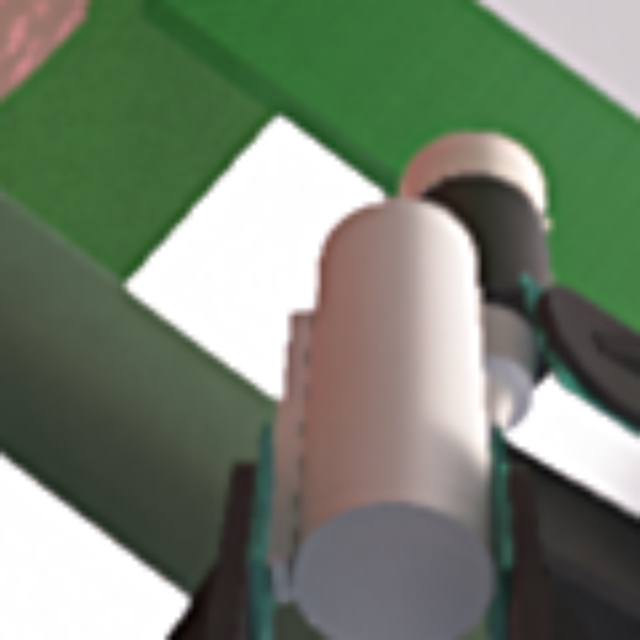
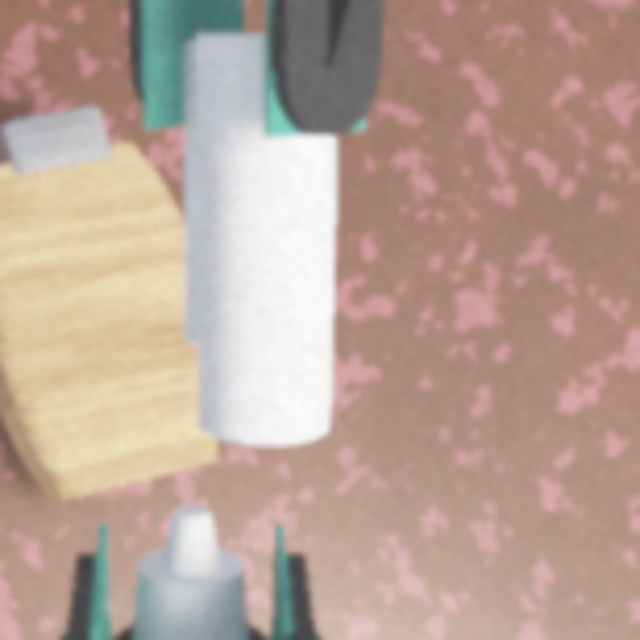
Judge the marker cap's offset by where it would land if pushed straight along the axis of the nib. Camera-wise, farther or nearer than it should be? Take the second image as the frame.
Farther

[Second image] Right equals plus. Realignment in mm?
-8.6 mm

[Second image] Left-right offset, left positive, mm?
-8.6 mm

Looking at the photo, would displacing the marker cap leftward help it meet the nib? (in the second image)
Yes
